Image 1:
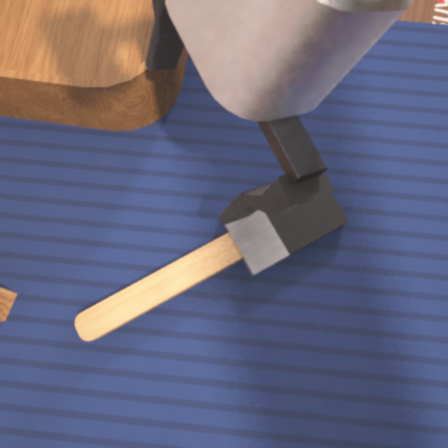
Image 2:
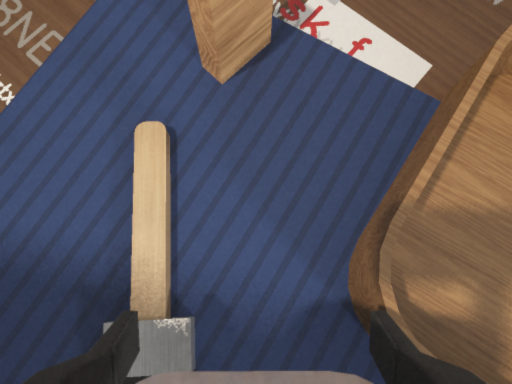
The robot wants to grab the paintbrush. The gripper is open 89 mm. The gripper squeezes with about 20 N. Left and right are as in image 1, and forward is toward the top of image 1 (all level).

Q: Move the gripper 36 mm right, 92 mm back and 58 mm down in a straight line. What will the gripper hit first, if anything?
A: The paintbrush
